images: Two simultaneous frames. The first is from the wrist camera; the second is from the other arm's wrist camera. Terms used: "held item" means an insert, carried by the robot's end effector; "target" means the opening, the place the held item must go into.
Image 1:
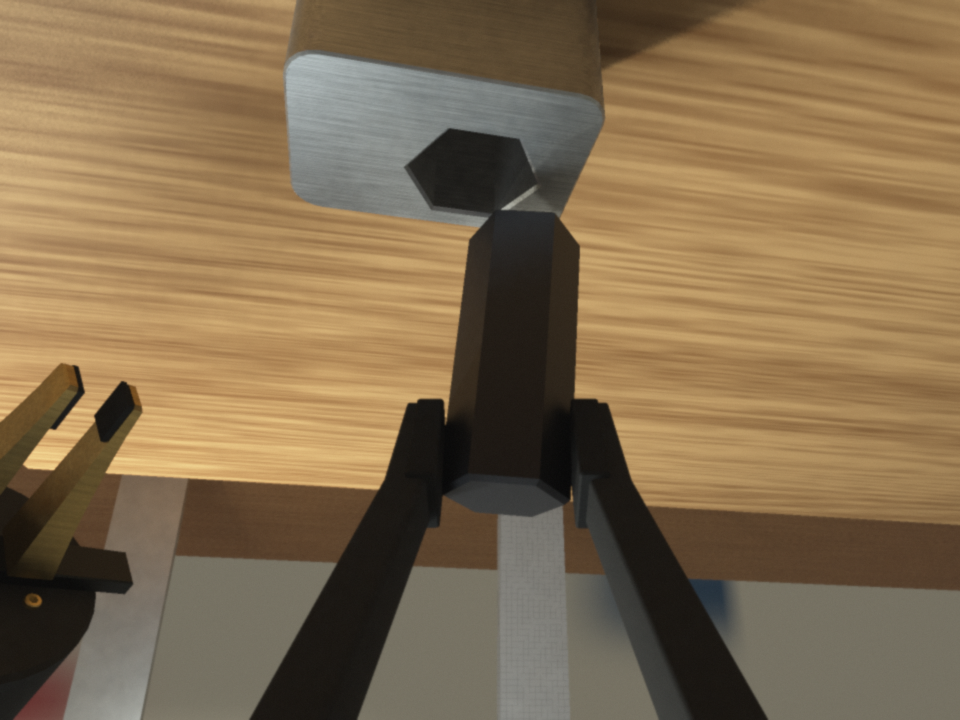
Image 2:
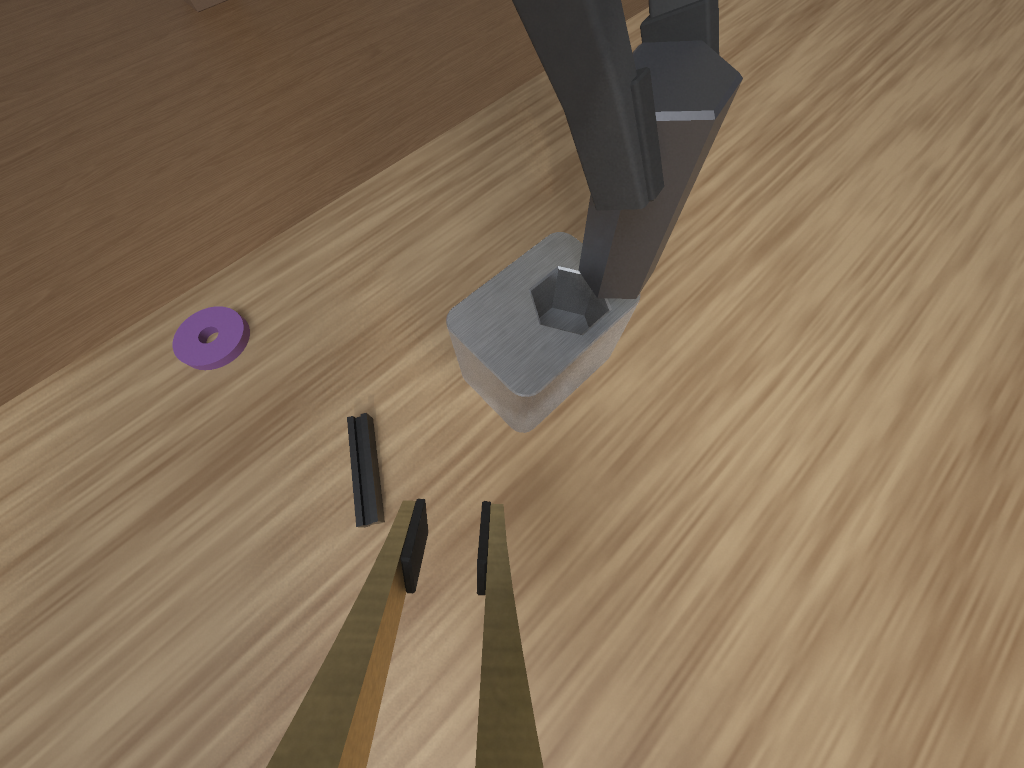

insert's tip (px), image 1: (524, 239)
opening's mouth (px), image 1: (473, 177)
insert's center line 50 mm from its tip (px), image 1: (511, 403)
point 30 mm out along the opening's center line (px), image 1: (471, 270)
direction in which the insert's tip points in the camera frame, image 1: [0.09, -0.89, 0.45]
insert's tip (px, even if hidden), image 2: (615, 272)
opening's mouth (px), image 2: (569, 299)
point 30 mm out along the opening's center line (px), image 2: (581, 250)
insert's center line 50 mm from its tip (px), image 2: (647, 167)
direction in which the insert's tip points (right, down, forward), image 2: [0.07, 0.34, 0.94]
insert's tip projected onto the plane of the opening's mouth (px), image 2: (608, 290)
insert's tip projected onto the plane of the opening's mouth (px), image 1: (524, 205)
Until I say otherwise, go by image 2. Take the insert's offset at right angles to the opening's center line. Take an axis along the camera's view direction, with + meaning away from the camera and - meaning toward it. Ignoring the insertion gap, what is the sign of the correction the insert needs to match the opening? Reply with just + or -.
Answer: -
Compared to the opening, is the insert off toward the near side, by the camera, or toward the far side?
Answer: Toward the far side, 10 mm.
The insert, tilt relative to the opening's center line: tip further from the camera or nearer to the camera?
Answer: further
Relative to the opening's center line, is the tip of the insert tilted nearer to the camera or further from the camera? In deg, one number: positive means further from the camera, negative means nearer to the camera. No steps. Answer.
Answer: 4
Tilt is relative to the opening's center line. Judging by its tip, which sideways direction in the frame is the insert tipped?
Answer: Right
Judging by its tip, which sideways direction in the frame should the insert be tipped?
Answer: Left
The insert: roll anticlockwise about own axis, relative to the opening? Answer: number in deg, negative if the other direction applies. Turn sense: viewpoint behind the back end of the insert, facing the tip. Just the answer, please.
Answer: 13
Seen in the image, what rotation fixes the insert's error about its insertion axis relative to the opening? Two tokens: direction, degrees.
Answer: clockwise 13
